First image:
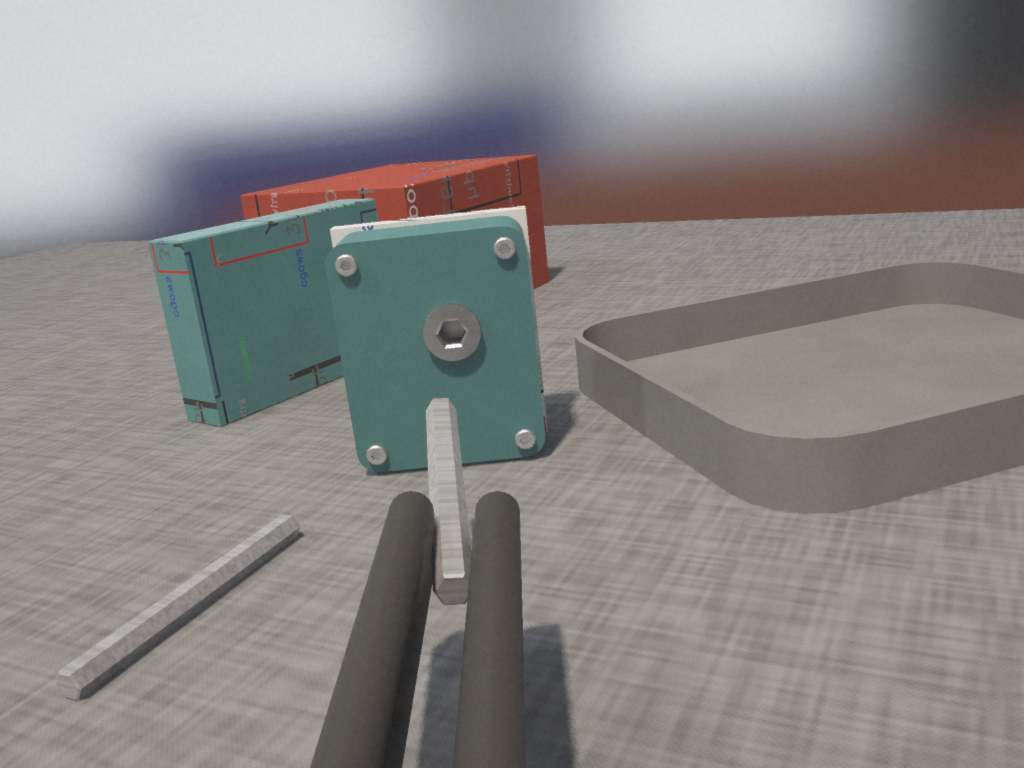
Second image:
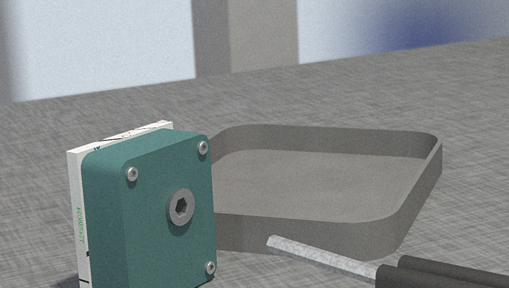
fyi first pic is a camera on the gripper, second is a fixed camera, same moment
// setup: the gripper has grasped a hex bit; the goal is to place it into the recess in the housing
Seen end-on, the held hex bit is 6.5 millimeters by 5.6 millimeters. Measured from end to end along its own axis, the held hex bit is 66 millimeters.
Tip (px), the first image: (440, 409)
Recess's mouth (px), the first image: (451, 333)
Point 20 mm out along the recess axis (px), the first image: (448, 354)
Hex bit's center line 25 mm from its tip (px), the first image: (444, 463)
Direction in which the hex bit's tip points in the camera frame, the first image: [-0.10, -0.40, 0.91]
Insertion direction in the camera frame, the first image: [-0.02, -0.30, 0.95]
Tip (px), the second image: (270, 242)
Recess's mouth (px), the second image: (182, 207)
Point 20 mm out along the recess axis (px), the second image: (221, 215)
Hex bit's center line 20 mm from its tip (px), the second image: (316, 257)
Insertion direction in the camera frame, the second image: [-0.79, -0.13, 0.60]
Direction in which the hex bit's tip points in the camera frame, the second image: [-0.83, -0.21, 0.51]
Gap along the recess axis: 44.0 mm
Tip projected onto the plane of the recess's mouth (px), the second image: (181, 221)
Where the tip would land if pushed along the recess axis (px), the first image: (449, 354)
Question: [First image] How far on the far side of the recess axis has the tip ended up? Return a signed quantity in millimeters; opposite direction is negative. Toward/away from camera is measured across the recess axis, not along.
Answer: 5.8
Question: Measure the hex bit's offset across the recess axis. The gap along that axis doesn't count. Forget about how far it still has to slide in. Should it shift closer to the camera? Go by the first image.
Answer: Yes
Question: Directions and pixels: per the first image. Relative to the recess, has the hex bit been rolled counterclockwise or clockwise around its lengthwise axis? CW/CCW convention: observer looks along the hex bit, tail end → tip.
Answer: Clockwise
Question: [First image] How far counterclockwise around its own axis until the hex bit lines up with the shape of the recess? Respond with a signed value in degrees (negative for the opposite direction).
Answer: 6
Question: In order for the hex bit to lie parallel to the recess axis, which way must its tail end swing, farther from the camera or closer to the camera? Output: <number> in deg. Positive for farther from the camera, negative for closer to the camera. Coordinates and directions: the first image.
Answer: -5
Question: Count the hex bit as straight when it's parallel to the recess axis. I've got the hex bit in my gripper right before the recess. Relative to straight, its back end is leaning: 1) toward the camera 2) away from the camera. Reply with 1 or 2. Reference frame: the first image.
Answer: 2
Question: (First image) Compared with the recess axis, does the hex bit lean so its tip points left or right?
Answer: Left
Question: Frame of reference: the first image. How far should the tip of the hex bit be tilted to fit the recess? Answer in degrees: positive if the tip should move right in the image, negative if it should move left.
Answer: +6°
